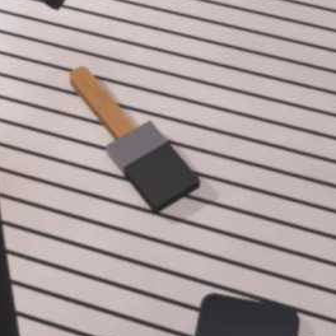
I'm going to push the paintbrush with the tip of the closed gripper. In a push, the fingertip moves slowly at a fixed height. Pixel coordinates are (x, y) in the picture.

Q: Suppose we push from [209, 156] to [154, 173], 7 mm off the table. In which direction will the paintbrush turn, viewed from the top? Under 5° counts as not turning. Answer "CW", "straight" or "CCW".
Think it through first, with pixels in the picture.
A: In the picture, it goes mostly left.
The center of mass is at [133, 142].
The push's line passes below the center of mass.
Pushing left, below the center of mass, turns it clockwise.
Answer: CW
